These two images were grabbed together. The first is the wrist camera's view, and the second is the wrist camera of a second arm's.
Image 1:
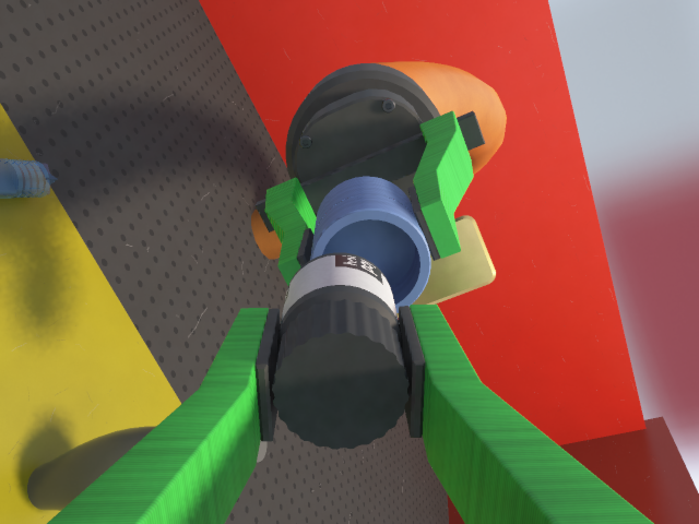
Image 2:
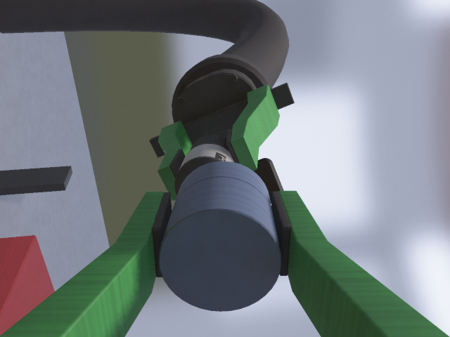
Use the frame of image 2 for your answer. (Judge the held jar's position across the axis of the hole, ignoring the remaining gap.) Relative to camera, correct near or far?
Near
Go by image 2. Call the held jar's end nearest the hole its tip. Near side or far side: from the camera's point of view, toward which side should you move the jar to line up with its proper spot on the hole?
Near side
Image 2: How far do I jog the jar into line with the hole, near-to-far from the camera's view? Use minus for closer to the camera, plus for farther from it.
-3 mm
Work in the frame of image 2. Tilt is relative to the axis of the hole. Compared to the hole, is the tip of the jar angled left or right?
Left.
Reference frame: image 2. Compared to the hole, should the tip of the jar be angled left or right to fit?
Right.
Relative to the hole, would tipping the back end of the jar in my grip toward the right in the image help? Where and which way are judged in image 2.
No
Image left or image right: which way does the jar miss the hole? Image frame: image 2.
Image left
